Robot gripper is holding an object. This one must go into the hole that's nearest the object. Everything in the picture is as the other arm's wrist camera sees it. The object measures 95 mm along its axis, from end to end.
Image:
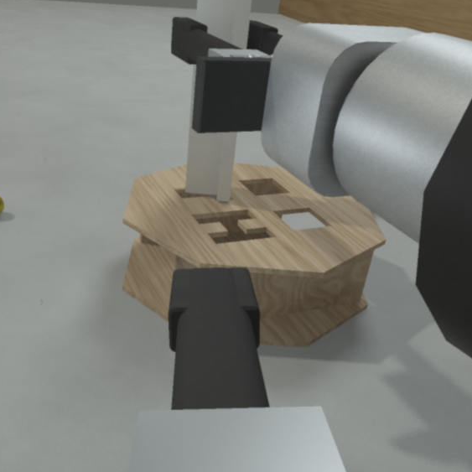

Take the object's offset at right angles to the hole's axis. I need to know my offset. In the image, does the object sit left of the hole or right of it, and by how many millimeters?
Right of it, 3.5 mm
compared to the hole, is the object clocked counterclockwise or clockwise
clockwise
